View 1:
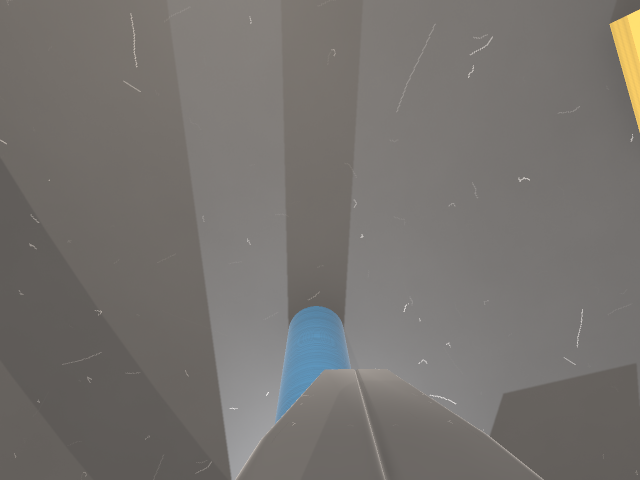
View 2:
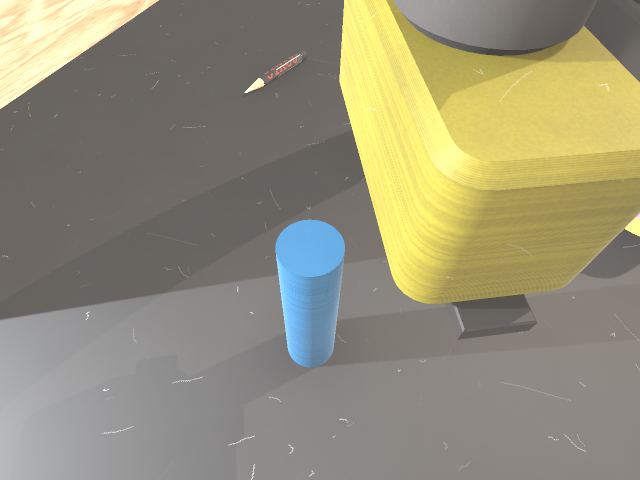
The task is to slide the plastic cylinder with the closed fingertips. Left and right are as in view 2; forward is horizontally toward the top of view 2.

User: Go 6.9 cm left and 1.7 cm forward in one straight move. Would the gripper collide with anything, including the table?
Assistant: Yes
